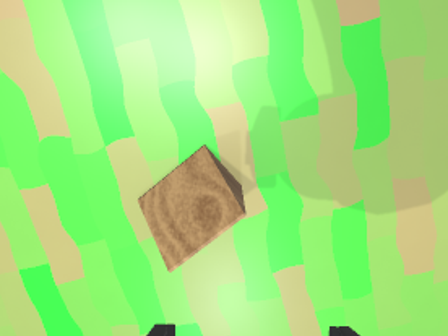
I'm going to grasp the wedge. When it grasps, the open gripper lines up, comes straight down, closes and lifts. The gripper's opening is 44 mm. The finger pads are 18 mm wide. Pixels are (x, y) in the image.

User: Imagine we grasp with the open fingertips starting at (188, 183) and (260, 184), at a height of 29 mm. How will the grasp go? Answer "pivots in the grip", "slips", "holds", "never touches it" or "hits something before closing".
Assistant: slips
